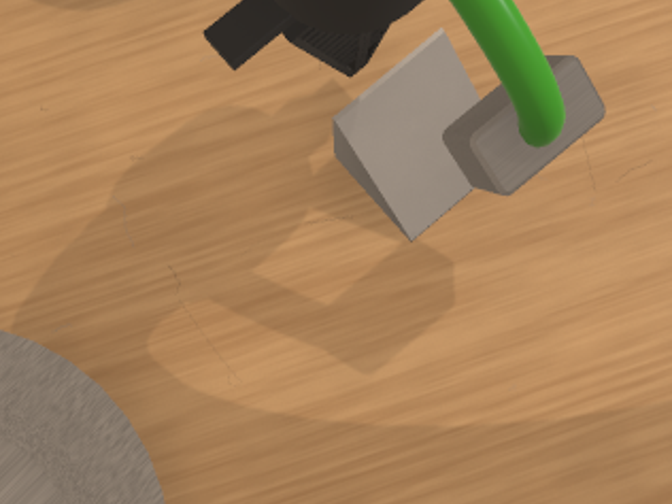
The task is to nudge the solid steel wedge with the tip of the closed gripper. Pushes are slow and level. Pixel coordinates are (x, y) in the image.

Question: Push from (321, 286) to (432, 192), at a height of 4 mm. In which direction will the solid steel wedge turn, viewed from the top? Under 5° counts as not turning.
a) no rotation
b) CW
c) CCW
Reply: c
